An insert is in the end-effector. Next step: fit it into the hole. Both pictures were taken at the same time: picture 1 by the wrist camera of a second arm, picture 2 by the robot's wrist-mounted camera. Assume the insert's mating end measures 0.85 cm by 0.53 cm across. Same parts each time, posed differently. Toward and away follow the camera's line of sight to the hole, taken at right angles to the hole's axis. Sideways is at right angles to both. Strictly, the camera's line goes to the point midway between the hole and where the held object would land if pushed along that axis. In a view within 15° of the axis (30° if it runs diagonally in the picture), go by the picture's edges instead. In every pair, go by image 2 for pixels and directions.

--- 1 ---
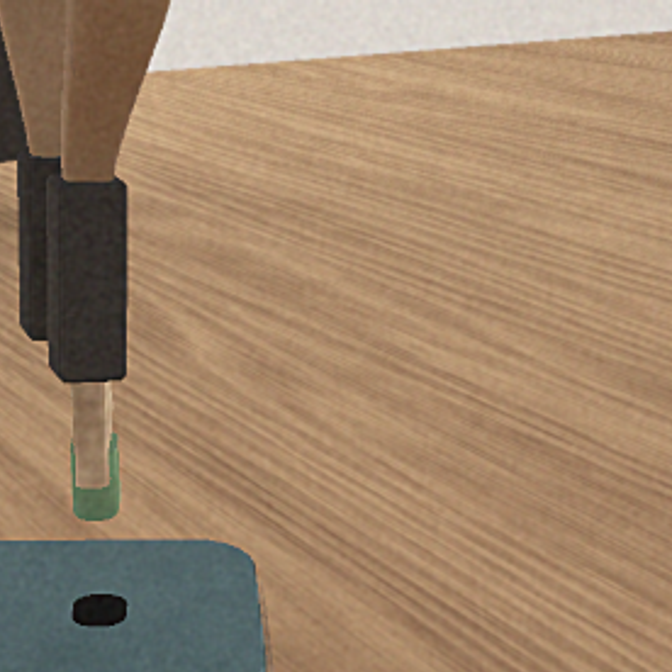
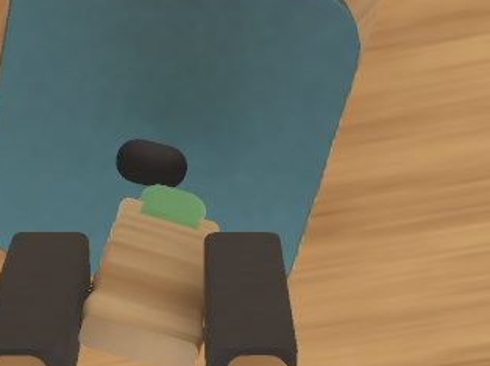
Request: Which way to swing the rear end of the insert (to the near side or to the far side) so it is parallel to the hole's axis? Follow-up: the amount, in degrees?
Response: 1° to the far side
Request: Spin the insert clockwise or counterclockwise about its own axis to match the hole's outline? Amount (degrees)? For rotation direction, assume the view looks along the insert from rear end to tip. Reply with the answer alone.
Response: 2° counterclockwise
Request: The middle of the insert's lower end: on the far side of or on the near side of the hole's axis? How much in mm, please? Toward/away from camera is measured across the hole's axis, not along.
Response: 0.2 mm to the far side
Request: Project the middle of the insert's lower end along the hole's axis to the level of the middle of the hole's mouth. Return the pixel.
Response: [177, 169]

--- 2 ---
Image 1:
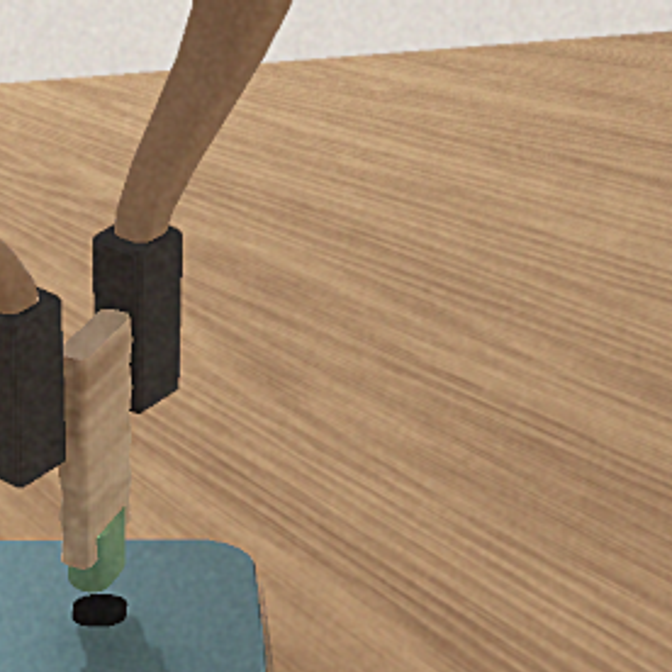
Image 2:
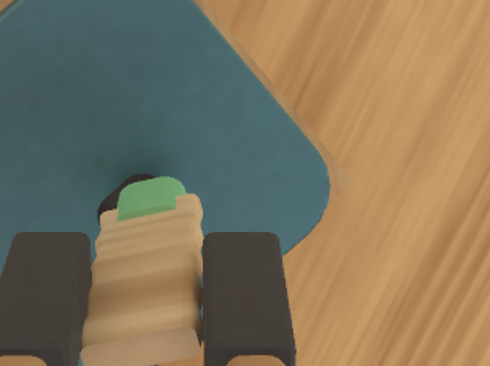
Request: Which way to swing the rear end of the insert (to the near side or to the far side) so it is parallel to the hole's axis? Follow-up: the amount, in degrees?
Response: 6° to the near side
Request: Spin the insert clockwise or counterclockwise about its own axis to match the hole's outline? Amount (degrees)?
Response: 26° counterclockwise
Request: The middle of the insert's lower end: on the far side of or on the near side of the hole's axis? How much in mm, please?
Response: 1.2 mm to the near side
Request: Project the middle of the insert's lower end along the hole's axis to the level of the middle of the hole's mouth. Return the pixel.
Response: [149, 189]

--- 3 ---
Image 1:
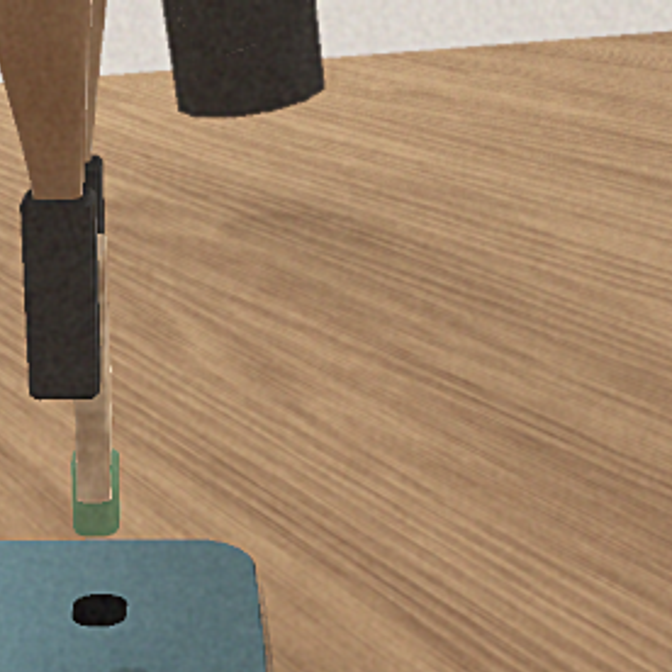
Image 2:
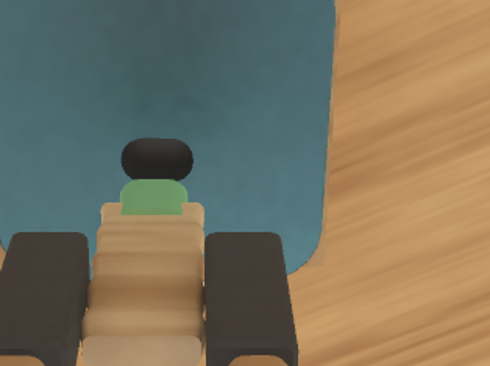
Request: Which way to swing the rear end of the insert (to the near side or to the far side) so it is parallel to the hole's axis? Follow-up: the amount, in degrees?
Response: 0°
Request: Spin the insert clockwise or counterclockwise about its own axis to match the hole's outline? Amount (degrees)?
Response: 0°
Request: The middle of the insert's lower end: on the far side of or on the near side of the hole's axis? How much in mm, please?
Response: 0.0 mm
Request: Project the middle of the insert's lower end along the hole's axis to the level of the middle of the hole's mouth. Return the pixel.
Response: [157, 160]

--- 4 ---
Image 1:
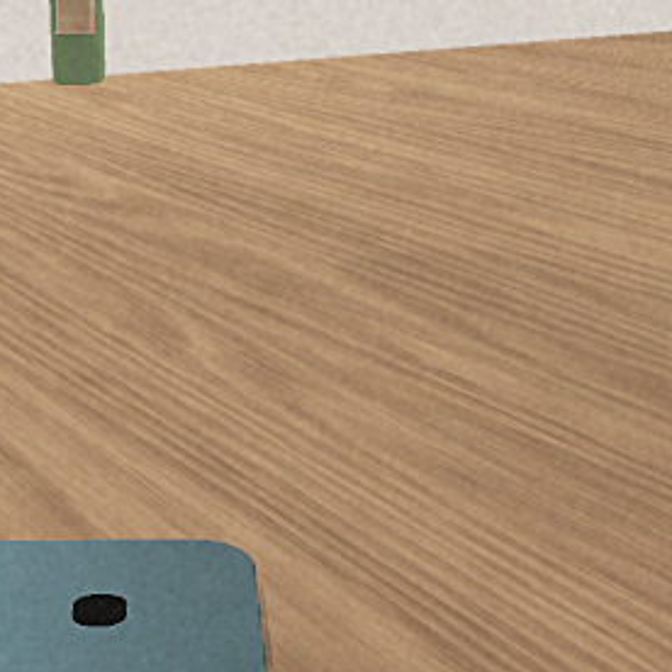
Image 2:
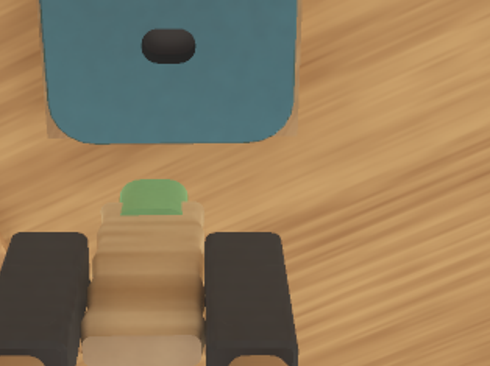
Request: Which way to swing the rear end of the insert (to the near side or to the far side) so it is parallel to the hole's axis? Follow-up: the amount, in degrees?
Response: 0°
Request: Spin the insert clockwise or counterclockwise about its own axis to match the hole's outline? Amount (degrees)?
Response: 0°
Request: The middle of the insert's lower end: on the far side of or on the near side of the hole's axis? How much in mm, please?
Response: 0.3 mm to the near side
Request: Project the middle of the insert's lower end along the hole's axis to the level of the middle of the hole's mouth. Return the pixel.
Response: [166, 44]
